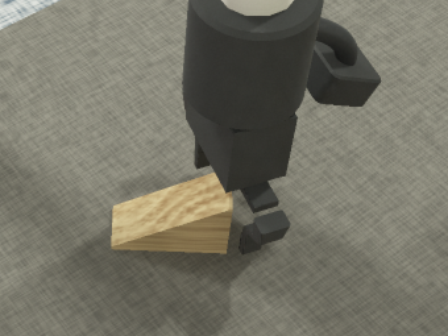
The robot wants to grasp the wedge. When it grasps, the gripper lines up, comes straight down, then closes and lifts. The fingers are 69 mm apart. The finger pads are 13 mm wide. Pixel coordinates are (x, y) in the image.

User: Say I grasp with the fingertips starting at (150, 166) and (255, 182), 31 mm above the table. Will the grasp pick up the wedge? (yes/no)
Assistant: no
